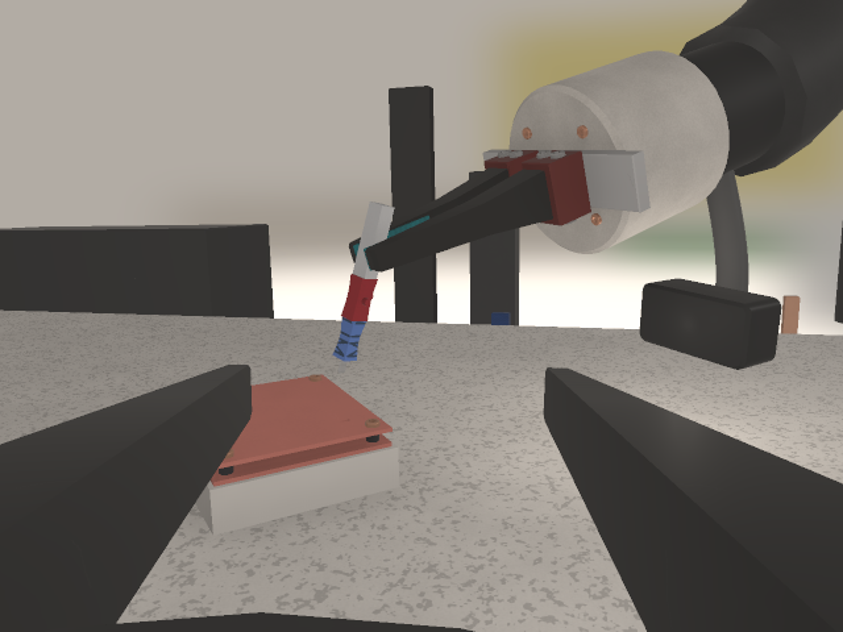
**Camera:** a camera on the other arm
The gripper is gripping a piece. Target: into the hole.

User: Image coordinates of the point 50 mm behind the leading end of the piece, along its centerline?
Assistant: (372, 244)
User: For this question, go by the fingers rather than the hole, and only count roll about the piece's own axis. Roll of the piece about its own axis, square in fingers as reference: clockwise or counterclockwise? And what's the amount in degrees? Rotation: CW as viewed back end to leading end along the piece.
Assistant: Hard to tell from this view: probably between 4° counterclockwise and 69° counterclockwise. A closer look or another angle would help.
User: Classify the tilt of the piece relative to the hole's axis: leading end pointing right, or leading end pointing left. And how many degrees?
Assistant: Left, 14°
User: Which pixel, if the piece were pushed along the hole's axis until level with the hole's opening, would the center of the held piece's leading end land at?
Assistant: (341, 419)
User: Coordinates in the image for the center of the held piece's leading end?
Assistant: (341, 372)
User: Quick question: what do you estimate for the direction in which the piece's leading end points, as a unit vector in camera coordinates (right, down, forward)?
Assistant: [-0.26, 0.94, 0.21]
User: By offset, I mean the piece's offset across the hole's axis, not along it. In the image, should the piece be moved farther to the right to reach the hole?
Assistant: Yes
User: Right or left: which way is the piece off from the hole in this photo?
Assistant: It's off to the left.
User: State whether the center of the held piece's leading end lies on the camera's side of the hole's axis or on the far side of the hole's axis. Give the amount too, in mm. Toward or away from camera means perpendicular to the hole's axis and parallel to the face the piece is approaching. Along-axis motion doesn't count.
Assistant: Far side, 2 mm
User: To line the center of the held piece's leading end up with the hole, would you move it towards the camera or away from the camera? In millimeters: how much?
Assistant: Towards, 2 mm
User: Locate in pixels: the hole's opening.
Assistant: (345, 420)
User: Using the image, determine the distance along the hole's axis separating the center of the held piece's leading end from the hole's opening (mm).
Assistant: 19 mm
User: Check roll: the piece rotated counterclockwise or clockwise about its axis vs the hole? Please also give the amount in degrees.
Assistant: Unclear from this view: probably between 4° clockwise and 62° counterclockwise. A closer look or another angle would help.
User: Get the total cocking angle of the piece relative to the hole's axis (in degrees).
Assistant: 14°
